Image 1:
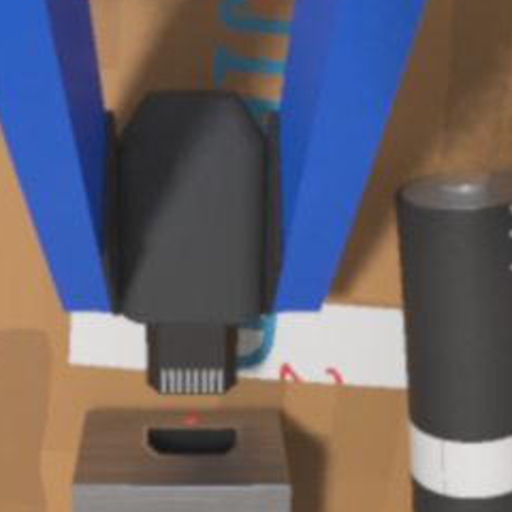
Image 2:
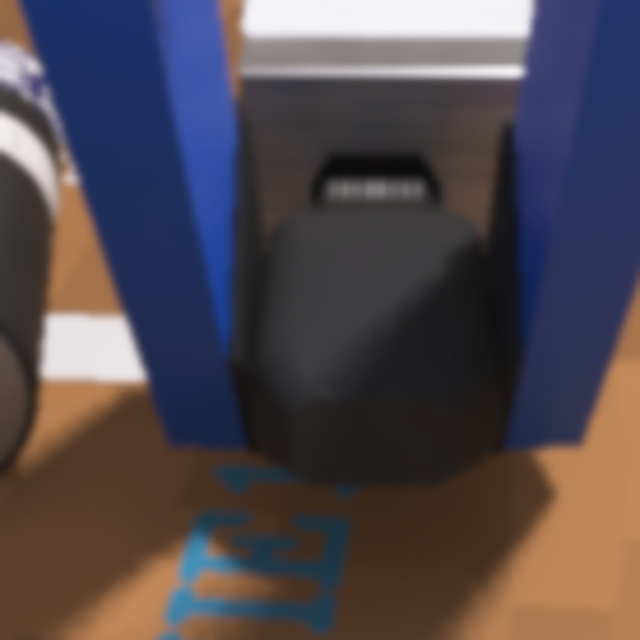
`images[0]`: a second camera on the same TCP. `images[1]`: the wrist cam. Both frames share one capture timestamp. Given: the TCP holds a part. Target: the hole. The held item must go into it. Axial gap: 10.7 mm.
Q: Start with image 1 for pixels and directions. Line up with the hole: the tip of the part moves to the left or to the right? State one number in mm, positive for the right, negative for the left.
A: 0.0

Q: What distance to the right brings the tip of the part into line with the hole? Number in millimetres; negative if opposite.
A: 0.0

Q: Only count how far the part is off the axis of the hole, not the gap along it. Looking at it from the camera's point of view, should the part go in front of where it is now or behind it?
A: behind
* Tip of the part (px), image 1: (192, 382)
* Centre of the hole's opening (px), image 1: (191, 441)
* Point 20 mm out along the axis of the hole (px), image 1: (191, 320)
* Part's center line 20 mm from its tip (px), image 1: (192, 253)
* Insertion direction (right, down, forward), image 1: [0.00, 0.95, 0.32]
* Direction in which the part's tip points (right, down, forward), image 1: [0.00, 0.95, 0.32]
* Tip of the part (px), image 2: (375, 220)
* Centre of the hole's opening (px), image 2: (375, 192)
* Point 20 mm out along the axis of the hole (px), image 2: (375, 274)
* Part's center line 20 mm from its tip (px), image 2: (375, 311)
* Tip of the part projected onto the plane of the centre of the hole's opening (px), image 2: (375, 179)
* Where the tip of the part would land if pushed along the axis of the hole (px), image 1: (192, 446)

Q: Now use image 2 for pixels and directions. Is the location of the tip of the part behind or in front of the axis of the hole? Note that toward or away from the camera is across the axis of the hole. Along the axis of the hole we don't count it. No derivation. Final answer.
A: In front

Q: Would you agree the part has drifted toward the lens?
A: Yes
